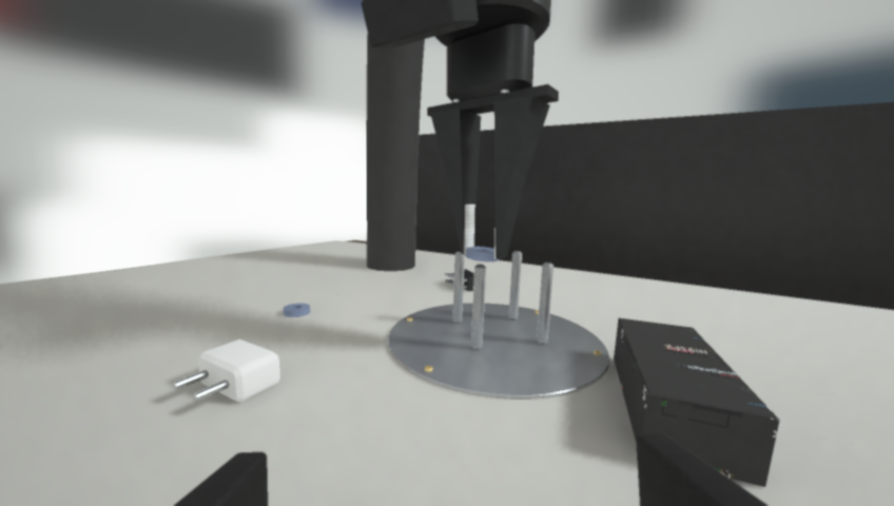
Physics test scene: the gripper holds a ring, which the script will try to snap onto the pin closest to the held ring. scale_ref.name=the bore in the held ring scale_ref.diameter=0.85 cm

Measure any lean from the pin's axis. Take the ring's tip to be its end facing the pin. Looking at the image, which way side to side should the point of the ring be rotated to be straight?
Right
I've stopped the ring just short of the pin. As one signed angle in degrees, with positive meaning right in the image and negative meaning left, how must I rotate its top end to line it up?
-3.0°
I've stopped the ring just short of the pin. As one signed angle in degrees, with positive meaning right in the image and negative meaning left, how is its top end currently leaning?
3.0°
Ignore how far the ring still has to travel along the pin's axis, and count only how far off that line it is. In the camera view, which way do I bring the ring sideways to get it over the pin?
To the left
